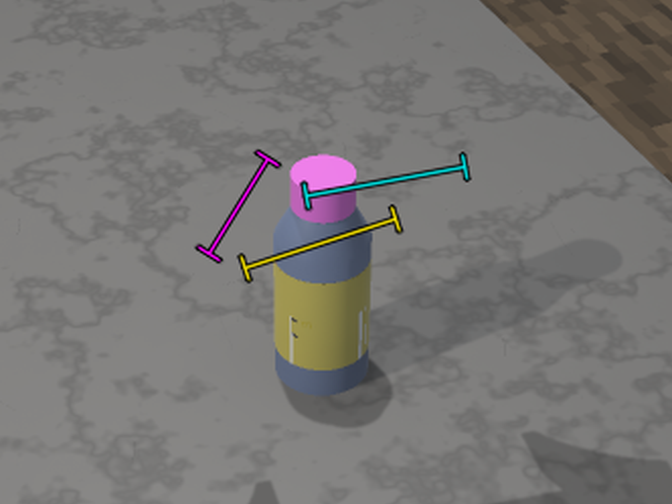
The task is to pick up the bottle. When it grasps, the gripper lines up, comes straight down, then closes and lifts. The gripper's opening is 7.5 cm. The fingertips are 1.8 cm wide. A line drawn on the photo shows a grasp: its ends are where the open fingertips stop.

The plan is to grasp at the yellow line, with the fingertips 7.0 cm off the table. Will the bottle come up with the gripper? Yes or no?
Yes
